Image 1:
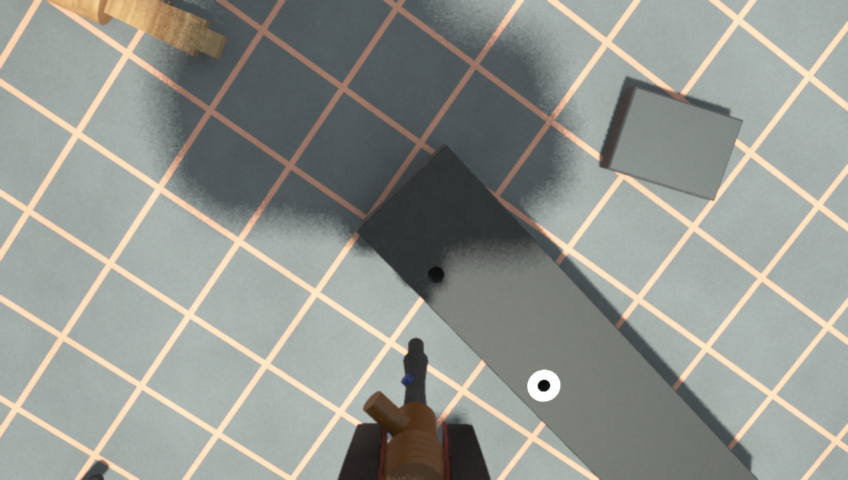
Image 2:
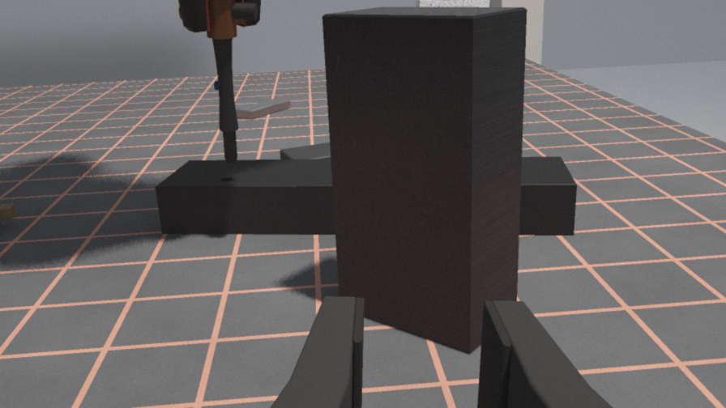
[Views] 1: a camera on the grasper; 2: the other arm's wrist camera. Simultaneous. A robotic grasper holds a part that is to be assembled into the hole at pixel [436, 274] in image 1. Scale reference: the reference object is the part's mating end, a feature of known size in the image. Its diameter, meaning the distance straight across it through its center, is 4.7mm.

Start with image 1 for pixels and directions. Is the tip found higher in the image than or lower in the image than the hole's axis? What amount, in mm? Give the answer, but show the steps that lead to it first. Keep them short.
Tip at (416, 342), hole at (436, 274)
Gap along the axis ≈ 12.1 mm
Pushed straight in, it lands at (415, 331)
Its miss has a component of 56.5 px toward the bottom of the picture
Scale that way ≈ 3.17 px/mm
Offset = 56.5 / 3.17 = 17.8 mm
Final answer: Lower, 17.8 mm
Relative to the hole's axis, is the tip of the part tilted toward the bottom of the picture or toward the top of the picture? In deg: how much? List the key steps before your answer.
Tip at (416, 342)
50 mm back along its center line: (414, 431)
If it were straight, that would be at (419, 408)
The difference has a component of 23.0 px toward the bottom of the picture
At about 4.21 px/mm, that's 23.0 / 4.21 = 5.5 mm
Its back end leans asin(5.5 / 50) = 6° that way, so its tip points toward the top of the picture
Final answer: Up, 6°
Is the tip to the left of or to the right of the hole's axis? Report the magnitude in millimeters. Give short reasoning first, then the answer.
Tip at (416, 342), hole at (436, 274)
Gap along the axis ≈ 12.1 mm
Pushed straight in, it lands at (415, 331)
Its miss has a component of 20.9 px to the left
Scale that way ≈ 3.25 px/mm
Offset = 20.9 / 3.25 = 6.4 mm
Final answer: Left, 6.4 mm
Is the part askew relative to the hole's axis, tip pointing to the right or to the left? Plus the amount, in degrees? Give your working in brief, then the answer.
Tip at (416, 342)
50 mm back along its center line: (414, 431)
If it were straight, that would be at (419, 408)
The difference has a component of 4.6 px to the left
At about 4.45 px/mm, that's 4.6 / 4.45 = 1.0 mm
Its back end leans asin(1.0 / 50) = 1° that way, so its tip points to the right
Final answer: Right, 1°
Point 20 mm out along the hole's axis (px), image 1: (439, 289)
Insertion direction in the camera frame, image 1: [-0.04, -0.17, 0.98]
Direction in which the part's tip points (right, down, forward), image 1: [-0.02, -0.28, 0.96]
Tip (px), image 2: (231, 161)
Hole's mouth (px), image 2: (226, 179)
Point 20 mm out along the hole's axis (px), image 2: (220, 130)
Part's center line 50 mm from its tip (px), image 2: (221, 24)
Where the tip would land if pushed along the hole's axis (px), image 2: (234, 192)
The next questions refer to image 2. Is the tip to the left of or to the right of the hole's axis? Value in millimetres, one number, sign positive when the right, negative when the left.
2.6
